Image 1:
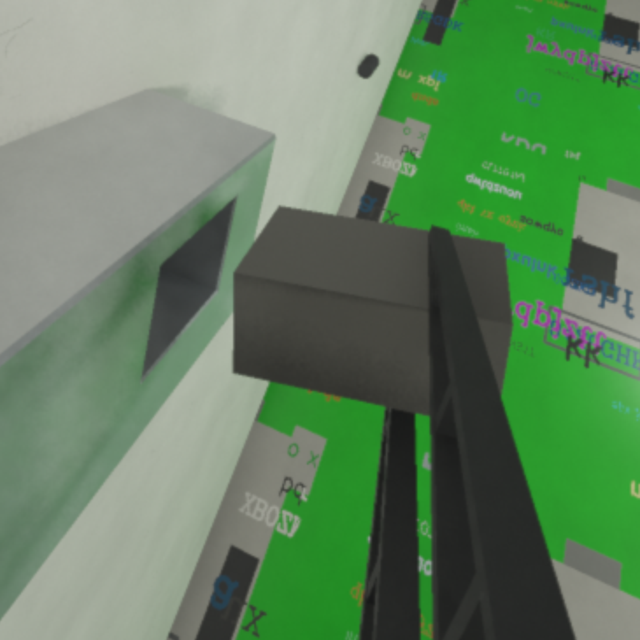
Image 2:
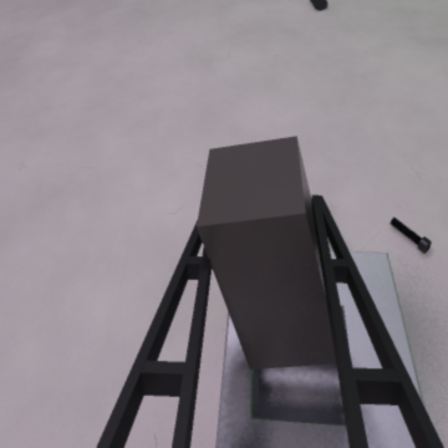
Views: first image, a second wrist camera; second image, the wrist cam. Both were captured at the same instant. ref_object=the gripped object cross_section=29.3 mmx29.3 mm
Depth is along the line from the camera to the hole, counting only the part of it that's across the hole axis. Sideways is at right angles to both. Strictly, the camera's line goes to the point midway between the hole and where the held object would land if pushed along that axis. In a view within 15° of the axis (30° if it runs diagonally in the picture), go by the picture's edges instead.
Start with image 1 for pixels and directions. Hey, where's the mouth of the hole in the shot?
(193, 280)
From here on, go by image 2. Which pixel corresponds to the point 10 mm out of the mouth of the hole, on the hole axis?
(300, 342)
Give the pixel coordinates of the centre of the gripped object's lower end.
(292, 316)
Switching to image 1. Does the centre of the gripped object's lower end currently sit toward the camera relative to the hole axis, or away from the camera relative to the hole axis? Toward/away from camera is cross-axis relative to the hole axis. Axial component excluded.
Away
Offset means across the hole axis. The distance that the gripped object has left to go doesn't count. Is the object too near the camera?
No
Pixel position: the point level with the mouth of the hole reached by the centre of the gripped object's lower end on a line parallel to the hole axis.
(205, 261)
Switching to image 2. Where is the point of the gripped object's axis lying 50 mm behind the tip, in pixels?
(261, 212)
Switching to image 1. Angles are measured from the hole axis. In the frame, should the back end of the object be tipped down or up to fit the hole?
down
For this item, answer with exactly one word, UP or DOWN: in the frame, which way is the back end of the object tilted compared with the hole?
UP
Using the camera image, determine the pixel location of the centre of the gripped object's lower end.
(257, 282)
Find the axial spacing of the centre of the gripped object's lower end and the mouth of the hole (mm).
15.9 mm
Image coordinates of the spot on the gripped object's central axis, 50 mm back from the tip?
(442, 318)
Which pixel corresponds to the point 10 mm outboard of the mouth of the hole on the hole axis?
(226, 294)
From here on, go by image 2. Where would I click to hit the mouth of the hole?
(301, 357)
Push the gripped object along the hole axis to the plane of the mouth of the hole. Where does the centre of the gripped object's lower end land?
(292, 340)
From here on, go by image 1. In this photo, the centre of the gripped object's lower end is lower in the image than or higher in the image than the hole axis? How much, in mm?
Higher, 5.2 mm
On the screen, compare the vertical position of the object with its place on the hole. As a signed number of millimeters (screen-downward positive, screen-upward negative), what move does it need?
+5.2 mm
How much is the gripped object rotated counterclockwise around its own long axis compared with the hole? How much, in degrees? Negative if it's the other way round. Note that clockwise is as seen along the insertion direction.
2
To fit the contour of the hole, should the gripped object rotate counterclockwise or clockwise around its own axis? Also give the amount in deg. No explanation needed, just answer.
Clockwise, 2°
